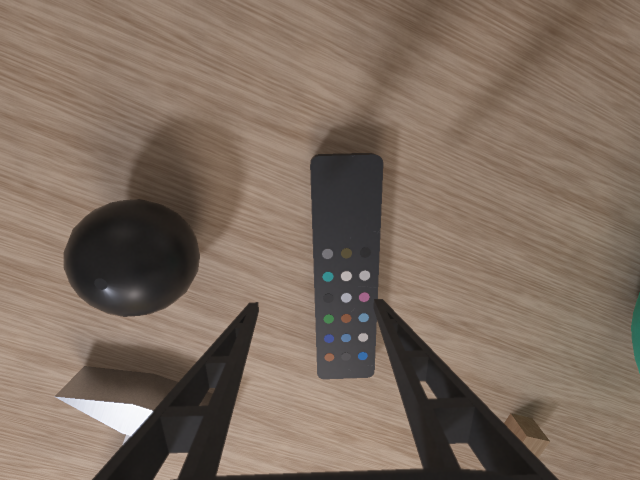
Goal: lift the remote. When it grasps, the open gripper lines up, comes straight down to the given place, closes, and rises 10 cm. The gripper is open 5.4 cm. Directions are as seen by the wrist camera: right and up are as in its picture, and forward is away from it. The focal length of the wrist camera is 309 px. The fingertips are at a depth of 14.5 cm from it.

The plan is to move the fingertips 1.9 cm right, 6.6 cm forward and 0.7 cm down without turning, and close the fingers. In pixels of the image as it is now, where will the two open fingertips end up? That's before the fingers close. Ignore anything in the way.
[305, 295] and [384, 293]

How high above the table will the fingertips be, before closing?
1.3 cm

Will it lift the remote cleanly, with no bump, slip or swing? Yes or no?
Yes

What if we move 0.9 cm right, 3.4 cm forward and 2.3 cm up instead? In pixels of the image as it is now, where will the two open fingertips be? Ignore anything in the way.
[285, 253] and [378, 251]

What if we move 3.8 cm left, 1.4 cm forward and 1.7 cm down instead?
[190, 333] and [295, 330]
